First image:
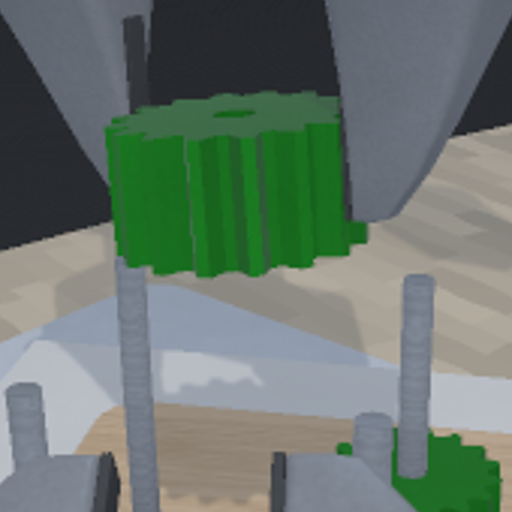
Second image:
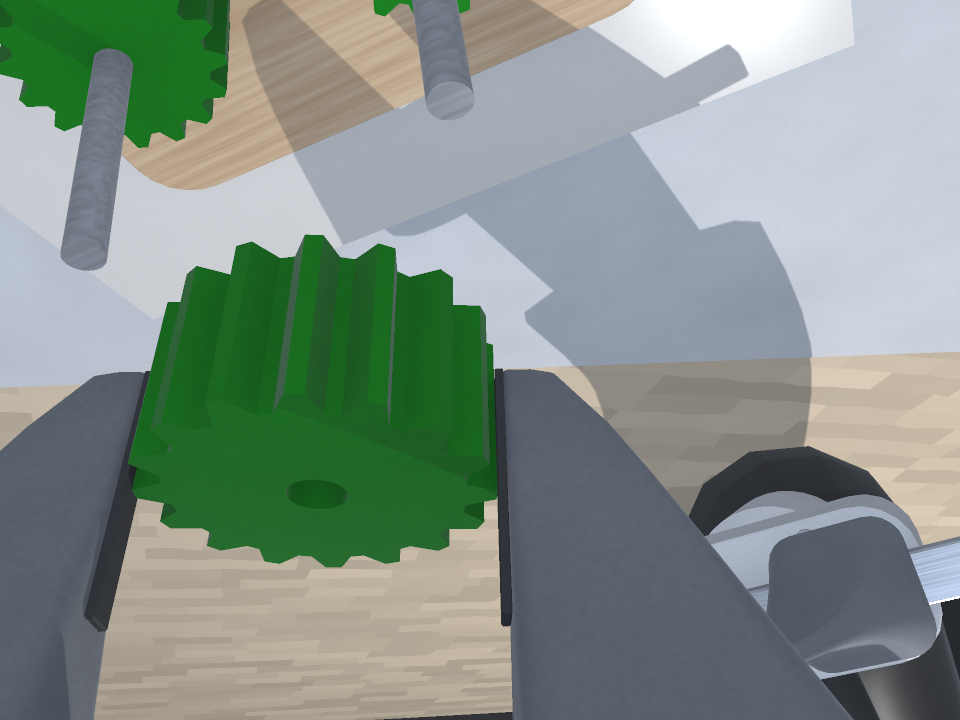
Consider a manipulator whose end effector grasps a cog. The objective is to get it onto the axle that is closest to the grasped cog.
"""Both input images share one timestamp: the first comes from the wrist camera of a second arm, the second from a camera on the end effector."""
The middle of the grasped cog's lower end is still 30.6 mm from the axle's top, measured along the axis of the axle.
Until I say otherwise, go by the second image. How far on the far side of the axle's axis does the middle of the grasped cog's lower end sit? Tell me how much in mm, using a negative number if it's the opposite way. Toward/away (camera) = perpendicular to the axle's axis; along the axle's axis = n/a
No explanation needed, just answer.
10.3

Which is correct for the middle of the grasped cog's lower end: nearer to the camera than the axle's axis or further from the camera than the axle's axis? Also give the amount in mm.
10.3 mm further

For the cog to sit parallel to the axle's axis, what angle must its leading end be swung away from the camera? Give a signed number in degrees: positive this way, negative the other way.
-3

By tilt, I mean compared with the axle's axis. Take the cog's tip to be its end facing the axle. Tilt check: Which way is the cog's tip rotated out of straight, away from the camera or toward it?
The tip is rotated 3° away from the camera.

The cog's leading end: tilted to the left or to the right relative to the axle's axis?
right

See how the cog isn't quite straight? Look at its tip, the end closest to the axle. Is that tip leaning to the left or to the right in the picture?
Right
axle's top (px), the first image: (373, 421)
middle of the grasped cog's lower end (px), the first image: (243, 241)
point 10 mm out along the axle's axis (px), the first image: (374, 365)
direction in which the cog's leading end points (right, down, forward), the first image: [0.03, 0.92, 0.40]
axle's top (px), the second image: (450, 101)
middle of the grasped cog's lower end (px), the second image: (331, 347)
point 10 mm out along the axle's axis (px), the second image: (458, 154)
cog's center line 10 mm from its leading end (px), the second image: (324, 417)
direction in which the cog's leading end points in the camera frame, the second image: [-0.02, -0.81, 0.59]
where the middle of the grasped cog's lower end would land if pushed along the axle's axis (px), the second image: (324, 168)
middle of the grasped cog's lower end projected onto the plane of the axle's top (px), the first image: (247, 416)

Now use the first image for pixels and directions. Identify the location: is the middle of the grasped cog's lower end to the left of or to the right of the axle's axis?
left

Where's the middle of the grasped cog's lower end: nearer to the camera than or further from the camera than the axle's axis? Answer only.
further
